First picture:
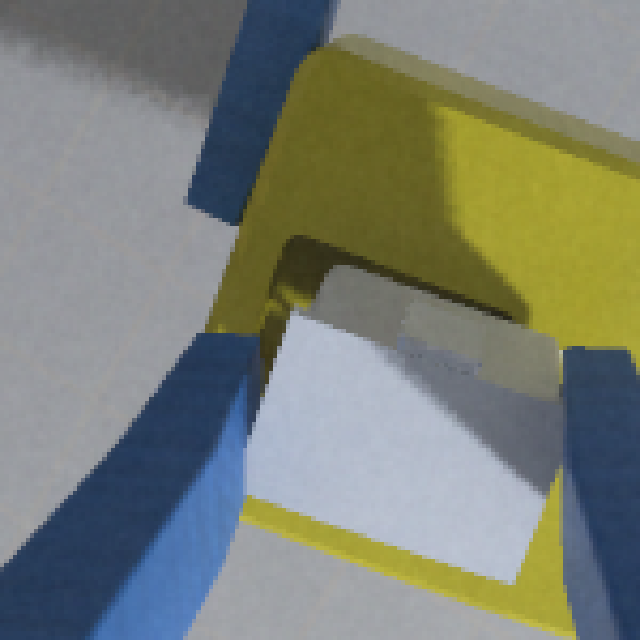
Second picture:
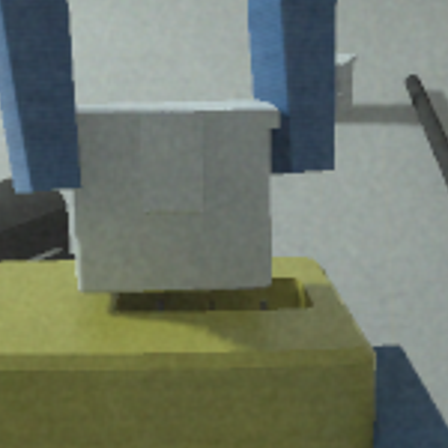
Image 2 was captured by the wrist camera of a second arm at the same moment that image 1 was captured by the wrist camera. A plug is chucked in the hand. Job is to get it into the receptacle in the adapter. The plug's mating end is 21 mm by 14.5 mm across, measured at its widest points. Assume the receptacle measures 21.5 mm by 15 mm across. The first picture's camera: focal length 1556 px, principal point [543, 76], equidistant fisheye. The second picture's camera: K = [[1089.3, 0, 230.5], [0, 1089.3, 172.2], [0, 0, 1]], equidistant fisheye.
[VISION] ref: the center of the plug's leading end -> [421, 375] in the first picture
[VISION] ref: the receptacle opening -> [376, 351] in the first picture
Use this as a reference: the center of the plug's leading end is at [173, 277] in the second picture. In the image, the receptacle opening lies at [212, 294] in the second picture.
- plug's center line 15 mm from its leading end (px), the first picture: [408, 434]
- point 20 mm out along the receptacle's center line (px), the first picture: [348, 425]
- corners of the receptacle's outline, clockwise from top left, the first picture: [289, 229], [521, 317], [461, 468], [234, 382]
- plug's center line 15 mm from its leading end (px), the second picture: [170, 145]
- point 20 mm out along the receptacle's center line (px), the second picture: [210, 118]
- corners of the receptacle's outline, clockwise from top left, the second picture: [121, 280], [299, 277], [315, 308], [114, 312]
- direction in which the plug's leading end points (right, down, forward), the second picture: [0.02, 0.99, 0.13]
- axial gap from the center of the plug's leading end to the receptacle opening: 2 mm
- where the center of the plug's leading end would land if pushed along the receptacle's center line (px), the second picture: [174, 295]
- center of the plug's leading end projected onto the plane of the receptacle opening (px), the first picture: [423, 368]
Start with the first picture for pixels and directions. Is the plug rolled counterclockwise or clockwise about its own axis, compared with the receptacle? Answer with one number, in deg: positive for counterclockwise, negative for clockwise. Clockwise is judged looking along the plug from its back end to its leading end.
1
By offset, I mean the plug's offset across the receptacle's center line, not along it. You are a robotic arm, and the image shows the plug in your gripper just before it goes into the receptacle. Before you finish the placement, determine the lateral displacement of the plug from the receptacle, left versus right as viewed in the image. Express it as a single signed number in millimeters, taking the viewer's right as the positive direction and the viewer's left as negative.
+4 mm
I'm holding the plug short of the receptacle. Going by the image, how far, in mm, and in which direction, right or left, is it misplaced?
4 mm, right
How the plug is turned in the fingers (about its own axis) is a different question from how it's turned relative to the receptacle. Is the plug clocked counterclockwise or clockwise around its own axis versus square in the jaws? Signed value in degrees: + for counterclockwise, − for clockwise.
-18
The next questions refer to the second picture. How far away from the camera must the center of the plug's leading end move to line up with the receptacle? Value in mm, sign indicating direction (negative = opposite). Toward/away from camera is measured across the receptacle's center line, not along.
0
